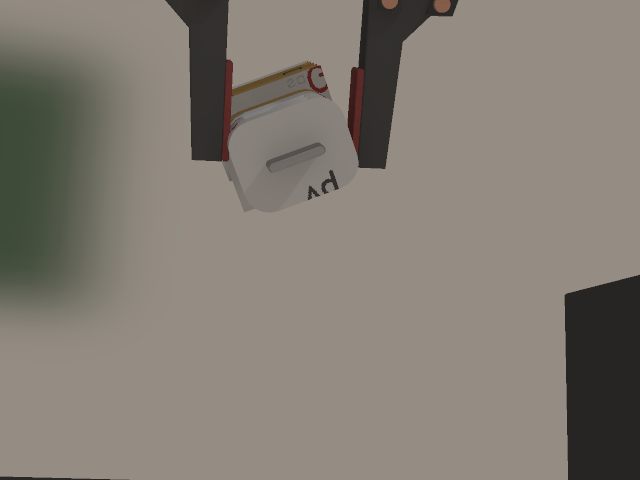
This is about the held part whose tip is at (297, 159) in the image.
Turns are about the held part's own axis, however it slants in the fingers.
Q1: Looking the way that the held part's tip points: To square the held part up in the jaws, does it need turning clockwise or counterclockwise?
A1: Counterclockwise

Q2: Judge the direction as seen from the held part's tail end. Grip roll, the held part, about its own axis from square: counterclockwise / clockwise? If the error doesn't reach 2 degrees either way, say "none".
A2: Clockwise

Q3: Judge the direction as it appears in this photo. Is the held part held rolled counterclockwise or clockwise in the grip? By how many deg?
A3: Counterclockwise, 23 degrees

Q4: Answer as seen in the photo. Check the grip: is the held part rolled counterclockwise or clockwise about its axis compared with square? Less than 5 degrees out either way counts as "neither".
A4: Counterclockwise

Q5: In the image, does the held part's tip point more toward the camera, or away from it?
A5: Toward
